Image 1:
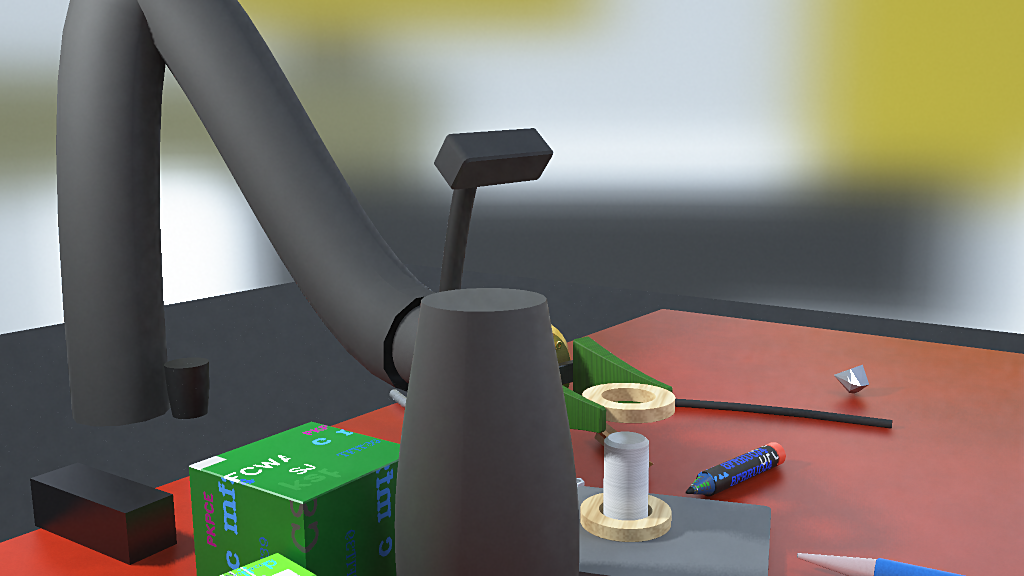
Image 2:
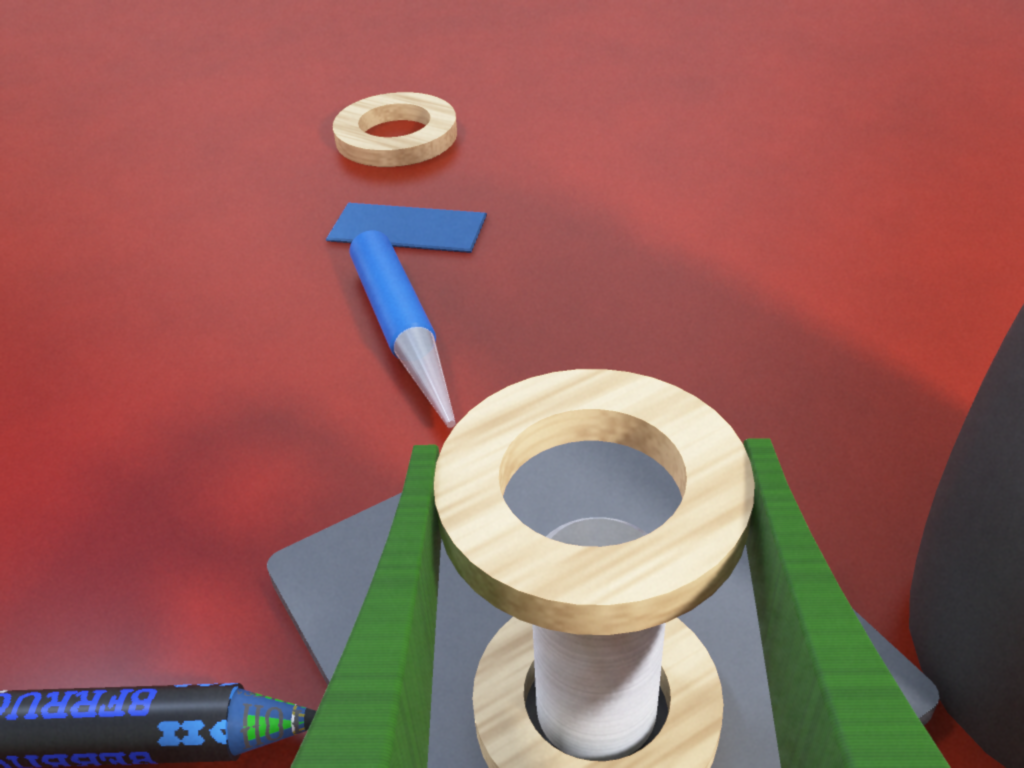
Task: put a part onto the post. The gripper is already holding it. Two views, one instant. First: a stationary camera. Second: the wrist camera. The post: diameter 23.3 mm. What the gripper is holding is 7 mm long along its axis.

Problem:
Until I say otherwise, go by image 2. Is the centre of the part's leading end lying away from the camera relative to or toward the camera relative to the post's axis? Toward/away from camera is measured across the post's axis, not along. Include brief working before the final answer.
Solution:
Image 2: lower end at (591, 504), post at (599, 563)
Image 1: lower end at (628, 408), post at (626, 437)
Let g be the gap along the axis, d the offset away from image 2's camera, and s the offset to the right in image 2
s ≈ -1.4 mm
In image 2 it looks 8.8 mm out along the axis: 0.62 g + 0.79 d + 0.01 s = 8.8
In image 1 it looks 14.7 mm out along the axis: 0.94 g - 0.24 d - 0.23 s = 14.7
Solving: g = 15.1 mm, d = -0.7 mm
Answer: Toward
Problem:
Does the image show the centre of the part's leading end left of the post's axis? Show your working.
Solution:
Lower end at (591, 504), post at (599, 563)
Gap along the axis ≈ 15.1 mm
Pushed straight on, it lands at (591, 565)
Its miss has a component of 8.6 px left
Scale that way ≈ 6.07 px/mm
Offset = 8.6 / 6.07 = 1.4 mm
Answer: Yes
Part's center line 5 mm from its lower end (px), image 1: (628, 399)
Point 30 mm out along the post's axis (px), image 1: (627, 381)
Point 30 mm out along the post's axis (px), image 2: (602, 433)
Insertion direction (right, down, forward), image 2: [0.04, 0.75, 0.66]
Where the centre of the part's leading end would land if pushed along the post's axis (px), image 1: (627, 436)
